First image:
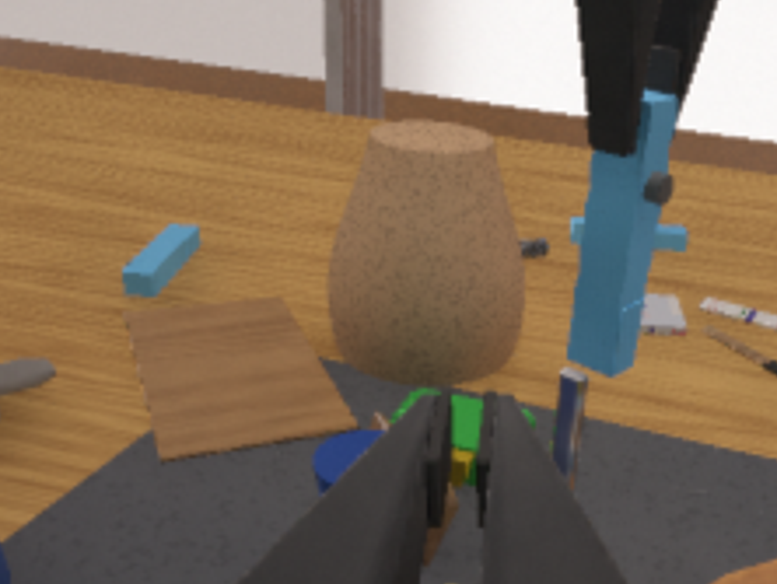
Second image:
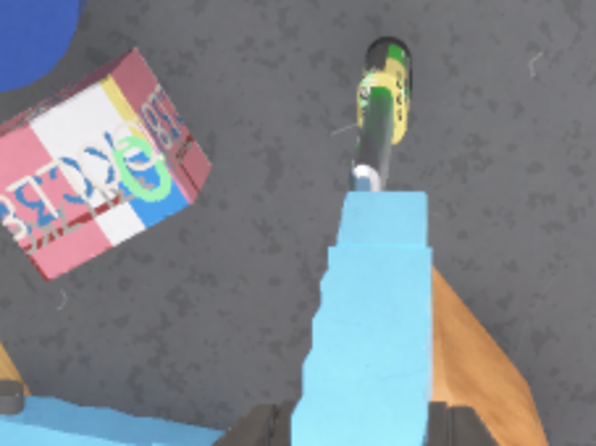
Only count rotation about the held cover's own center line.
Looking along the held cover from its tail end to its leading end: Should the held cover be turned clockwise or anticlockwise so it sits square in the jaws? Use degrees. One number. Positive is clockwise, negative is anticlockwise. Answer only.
0
